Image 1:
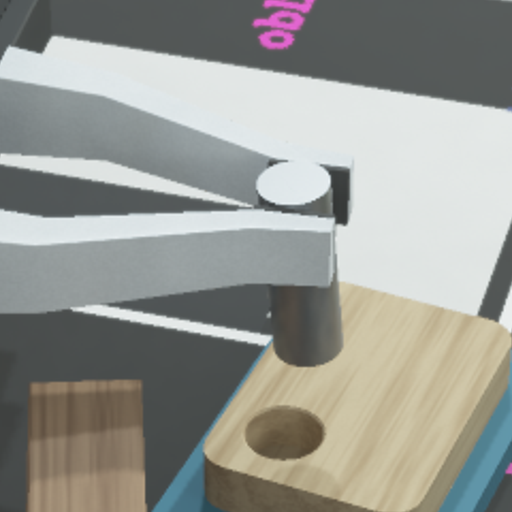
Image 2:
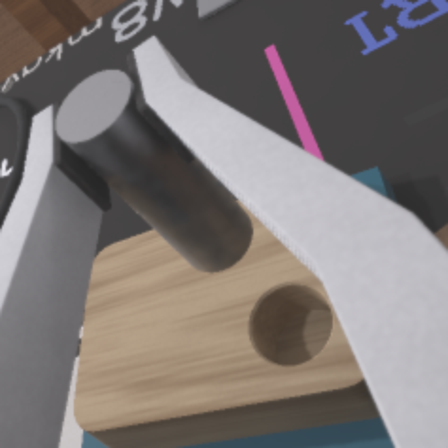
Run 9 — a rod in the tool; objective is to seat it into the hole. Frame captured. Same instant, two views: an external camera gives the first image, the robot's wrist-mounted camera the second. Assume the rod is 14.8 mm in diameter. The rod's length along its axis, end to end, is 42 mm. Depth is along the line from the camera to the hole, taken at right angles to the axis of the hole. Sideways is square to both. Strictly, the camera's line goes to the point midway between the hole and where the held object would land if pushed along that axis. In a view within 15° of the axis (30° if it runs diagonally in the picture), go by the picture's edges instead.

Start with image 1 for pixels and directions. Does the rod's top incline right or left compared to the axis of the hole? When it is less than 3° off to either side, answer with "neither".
left
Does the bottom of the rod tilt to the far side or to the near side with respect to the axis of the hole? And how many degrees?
far side, 1°
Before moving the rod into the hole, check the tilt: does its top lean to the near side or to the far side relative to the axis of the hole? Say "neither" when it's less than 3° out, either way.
neither
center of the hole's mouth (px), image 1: (283, 432)
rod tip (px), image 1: (308, 344)
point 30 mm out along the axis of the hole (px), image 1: (285, 323)
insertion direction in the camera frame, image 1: [-0.02, 0.79, 0.62]
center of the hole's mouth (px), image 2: (289, 322)
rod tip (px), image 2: (216, 237)
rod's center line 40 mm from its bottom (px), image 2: (99, 112)
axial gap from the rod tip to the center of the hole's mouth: 24.7 mm
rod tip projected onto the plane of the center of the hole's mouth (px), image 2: (279, 302)
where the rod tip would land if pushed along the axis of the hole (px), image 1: (306, 434)
